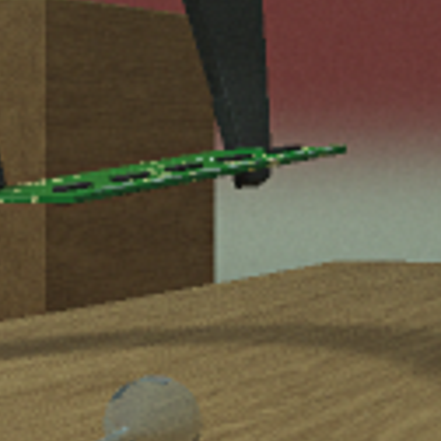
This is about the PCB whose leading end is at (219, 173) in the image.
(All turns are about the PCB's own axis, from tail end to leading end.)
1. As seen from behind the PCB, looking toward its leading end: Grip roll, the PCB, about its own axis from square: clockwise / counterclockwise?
Clockwise
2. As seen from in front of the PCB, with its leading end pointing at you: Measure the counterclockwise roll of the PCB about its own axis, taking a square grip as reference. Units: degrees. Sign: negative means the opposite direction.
7
